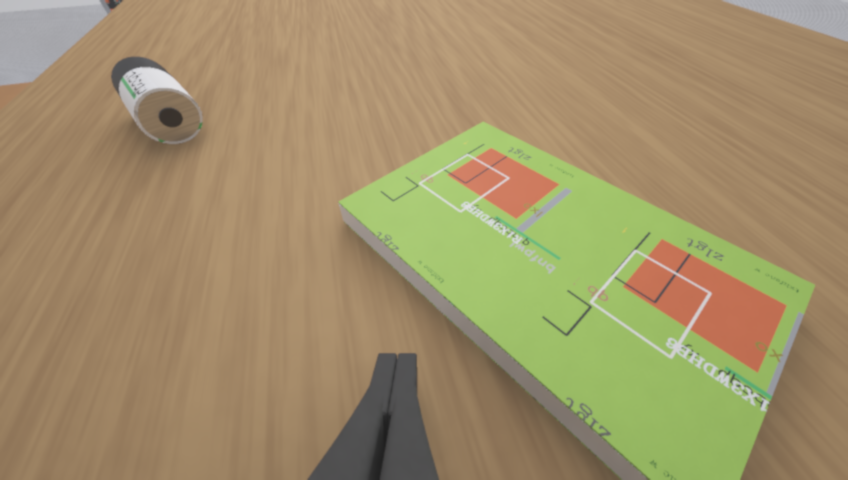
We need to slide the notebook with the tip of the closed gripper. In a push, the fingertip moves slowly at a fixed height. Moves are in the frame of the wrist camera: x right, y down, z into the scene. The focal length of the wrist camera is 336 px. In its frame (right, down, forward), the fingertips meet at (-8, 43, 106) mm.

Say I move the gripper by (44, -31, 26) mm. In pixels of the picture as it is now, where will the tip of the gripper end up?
(513, 270)

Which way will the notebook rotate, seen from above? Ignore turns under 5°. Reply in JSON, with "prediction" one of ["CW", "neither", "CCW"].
{"prediction": "neither"}
